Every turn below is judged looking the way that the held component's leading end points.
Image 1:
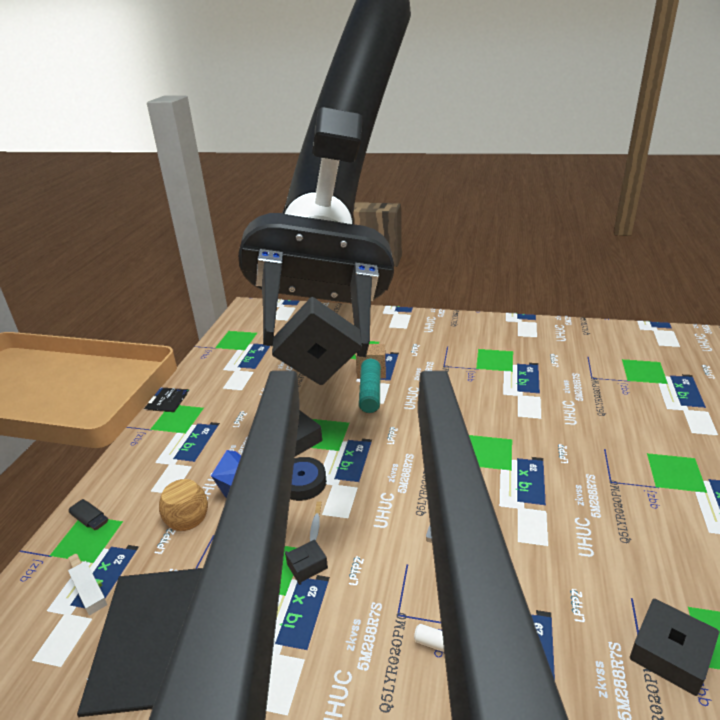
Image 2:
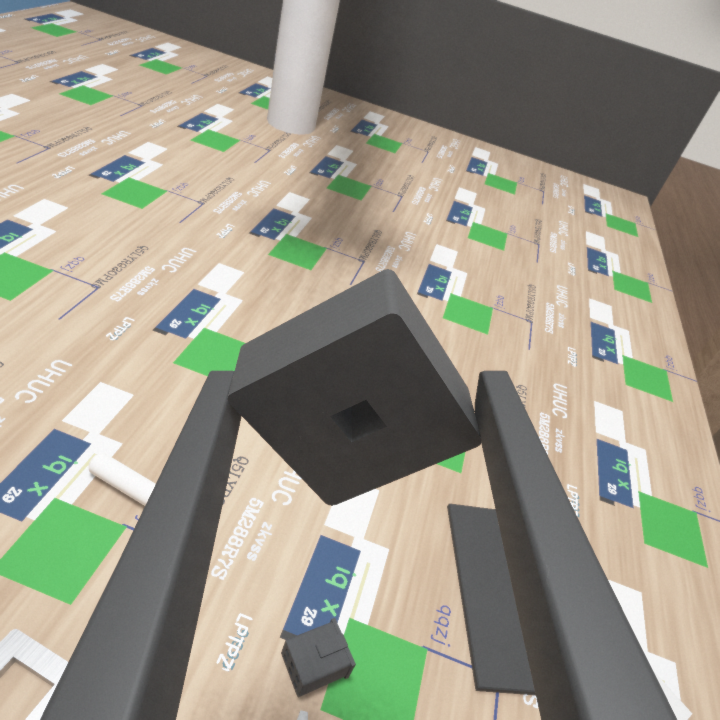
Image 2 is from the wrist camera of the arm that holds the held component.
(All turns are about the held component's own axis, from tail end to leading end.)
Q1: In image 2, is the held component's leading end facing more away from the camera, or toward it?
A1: away

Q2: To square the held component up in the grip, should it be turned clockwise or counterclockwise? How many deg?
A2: 31° clockwise

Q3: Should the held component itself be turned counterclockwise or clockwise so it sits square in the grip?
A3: clockwise

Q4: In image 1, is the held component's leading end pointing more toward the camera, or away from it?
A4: toward
